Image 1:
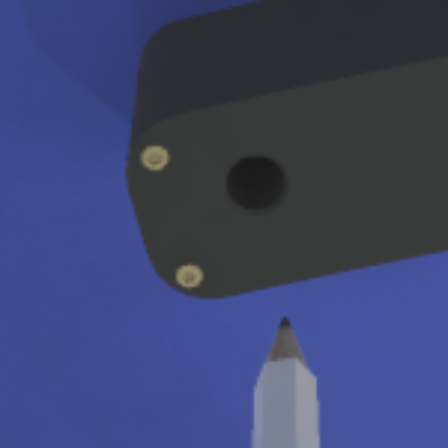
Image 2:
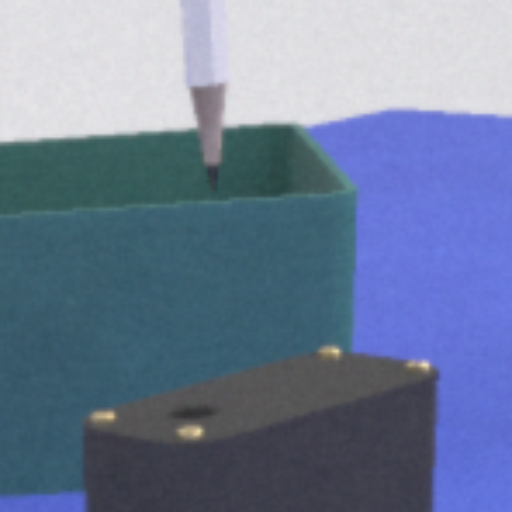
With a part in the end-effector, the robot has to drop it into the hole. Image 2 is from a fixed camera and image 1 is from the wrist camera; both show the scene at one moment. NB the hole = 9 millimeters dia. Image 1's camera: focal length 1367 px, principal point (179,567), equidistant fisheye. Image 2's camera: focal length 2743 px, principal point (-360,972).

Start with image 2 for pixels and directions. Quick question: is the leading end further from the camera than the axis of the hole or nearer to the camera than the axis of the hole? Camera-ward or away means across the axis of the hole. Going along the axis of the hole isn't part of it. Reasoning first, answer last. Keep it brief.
Image 2: leading end at (214,189), hole at (191,411)
Image 1: leading end at (285,319), hole at (255,184)
Let g be the gap along the axis, d the offset away from image 2's camera, and s the offset to the right in image 2
s ≈ 3.7 mm
In image 2 it looks 36.8 mm out along the axis: 0.97 g + 0.23 d = 36.8
In image 1 it looks 17.6 mm out along the axis: 0.38 g - 0.71 d + 0.59 s = 17.6
Solving: g = 38.2 mm, d = -1.3 mm
Final answer: Nearer

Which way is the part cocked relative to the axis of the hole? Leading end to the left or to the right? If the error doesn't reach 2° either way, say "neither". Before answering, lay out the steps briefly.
Leading end at (214,189)
20 mm back along its center line: (206,67)
If it were straight, that would be at (214,66)
The difference has a component of 8.1 px to the left
At about 6.13 px/mm, that's 8.1 / 6.13 = 1.3 mm
Its rear end leans asin(1.3 / 20) = 4° that way, so its leading end points to the right
Final answer: Right

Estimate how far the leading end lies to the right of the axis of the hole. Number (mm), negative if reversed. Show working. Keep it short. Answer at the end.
Leading end at (214,189), hole at (191,411)
Gap along the axis ≈ 38.2 mm
Pushed straight in, it lands at (212,412)
Its miss has a component of 21.3 px to the right
Scale that way ≈ 5.8 px/mm
Offset = 21.3 / 5.8 = 3.7 mm
Final answer: 3.7

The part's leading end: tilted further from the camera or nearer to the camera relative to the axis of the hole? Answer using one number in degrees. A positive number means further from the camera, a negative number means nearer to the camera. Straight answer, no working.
0
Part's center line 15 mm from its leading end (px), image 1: (285,373)
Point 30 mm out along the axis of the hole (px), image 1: (264,270)
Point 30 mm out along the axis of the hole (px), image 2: (191,238)
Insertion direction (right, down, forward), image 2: [0.08, 0.91, 0.41]
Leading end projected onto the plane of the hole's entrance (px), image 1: (270,203)

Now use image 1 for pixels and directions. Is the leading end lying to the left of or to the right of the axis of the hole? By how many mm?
2.0 mm right

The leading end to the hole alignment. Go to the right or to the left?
Left

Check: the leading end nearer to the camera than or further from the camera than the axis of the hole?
Further
